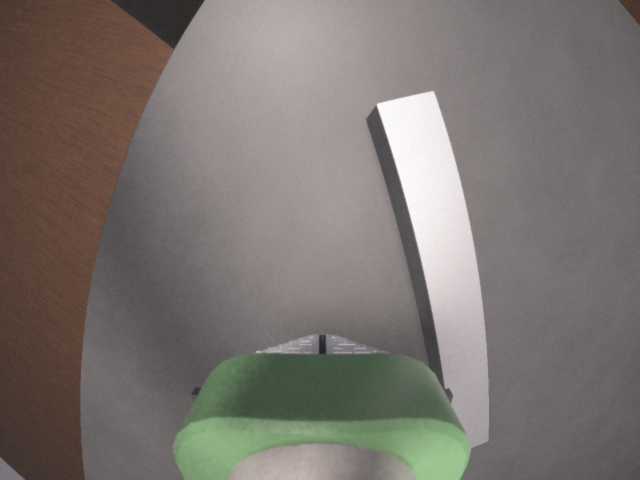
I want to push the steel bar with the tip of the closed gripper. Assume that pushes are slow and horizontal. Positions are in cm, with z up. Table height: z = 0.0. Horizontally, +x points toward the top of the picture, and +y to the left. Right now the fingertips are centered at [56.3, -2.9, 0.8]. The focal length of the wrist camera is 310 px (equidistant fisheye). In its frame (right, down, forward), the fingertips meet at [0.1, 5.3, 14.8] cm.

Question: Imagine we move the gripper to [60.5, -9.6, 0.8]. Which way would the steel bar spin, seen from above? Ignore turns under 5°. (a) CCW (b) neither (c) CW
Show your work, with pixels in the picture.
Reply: The push goes from [322, 346] to [461, 264].
In the picture, it goes mostly right.
The center of mass is at [447, 307]. Projected to the push's height, it's at [442, 301].
The push's line passes above the center of mass.
Pushing right, above the center of mass, turns it clockwise.
Answer: c
